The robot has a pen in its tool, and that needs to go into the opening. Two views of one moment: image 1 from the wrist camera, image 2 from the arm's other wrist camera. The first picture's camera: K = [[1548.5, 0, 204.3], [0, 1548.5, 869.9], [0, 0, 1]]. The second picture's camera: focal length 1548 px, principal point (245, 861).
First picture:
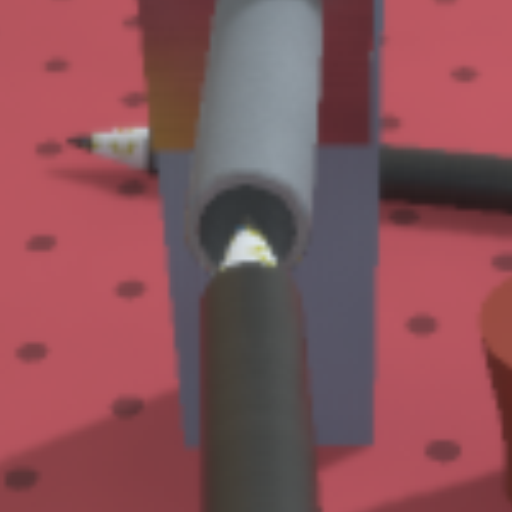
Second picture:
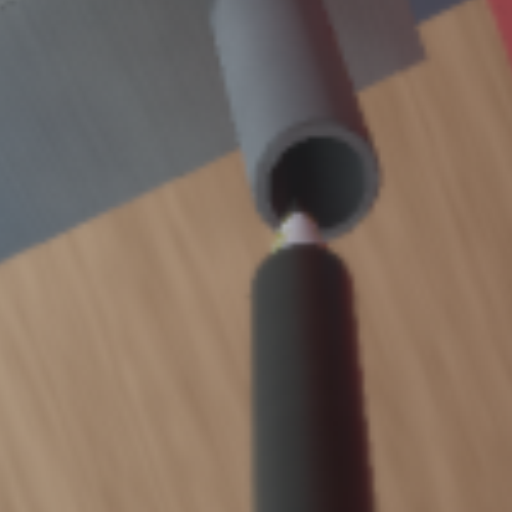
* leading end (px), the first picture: (246, 218)
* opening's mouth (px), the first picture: (246, 231)
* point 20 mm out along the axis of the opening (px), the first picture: (234, 348)
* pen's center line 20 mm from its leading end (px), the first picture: (251, 319)
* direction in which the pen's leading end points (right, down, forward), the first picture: [0.00, -0.75, 0.66]
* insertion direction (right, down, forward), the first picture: [0.07, -0.80, 0.59]
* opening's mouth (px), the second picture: (317, 185)
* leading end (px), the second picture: (296, 202)
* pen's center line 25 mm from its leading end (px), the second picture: (303, 329)
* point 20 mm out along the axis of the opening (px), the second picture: (348, 290)
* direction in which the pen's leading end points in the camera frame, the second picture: [0.00, -0.75, 0.66]
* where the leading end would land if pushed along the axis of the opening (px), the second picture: (294, 194)
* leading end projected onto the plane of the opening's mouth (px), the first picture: (247, 209)
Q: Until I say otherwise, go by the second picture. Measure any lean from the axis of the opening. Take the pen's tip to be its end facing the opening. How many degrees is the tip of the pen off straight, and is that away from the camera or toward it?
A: 4°, away from the camera
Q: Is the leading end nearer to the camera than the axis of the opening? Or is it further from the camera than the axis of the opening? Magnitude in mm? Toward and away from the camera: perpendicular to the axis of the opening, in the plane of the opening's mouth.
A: 0.1 mm further
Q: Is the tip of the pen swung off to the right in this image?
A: Yes.
